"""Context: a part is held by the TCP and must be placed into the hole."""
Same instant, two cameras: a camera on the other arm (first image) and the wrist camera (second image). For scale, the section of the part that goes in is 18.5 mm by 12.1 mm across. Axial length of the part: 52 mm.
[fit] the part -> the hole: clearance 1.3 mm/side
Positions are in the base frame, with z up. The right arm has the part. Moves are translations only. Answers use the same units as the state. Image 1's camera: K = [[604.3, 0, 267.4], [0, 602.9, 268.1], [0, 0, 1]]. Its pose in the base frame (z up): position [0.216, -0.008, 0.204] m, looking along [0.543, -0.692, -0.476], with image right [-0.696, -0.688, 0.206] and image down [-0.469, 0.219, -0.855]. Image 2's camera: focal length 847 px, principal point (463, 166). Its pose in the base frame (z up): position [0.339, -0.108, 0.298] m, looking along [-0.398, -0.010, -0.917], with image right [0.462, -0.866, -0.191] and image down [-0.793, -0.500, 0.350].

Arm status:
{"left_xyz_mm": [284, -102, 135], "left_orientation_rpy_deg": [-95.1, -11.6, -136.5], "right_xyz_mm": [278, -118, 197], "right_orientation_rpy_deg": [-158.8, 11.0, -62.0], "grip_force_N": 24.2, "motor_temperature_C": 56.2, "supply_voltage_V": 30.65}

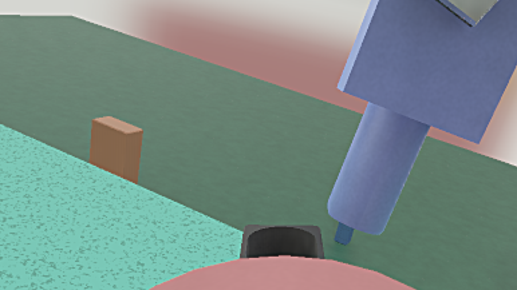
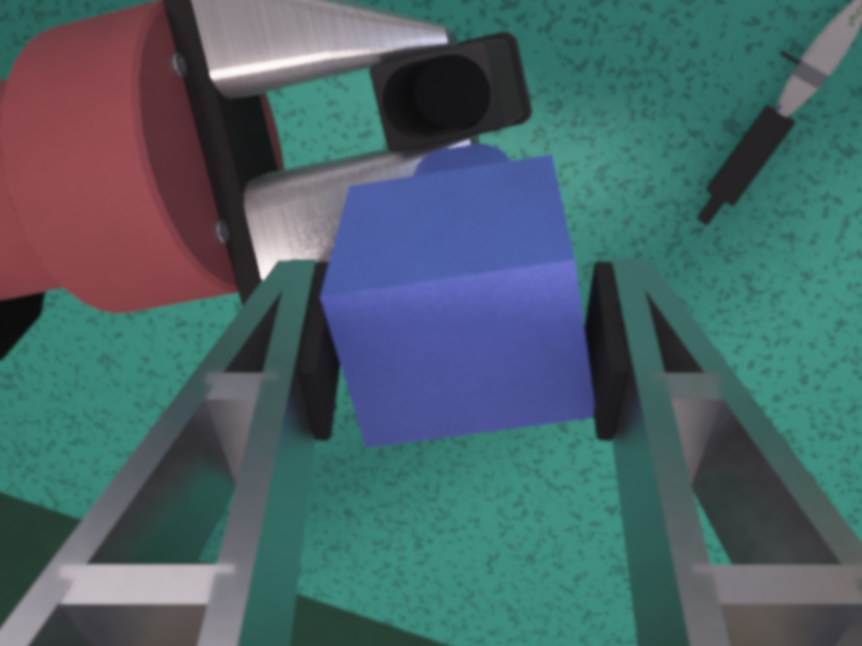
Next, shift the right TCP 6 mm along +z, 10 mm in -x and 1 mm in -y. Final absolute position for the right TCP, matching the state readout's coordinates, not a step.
[268, -119, 203]

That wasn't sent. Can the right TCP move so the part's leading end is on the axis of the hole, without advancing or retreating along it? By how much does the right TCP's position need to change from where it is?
[8, 12, -3]
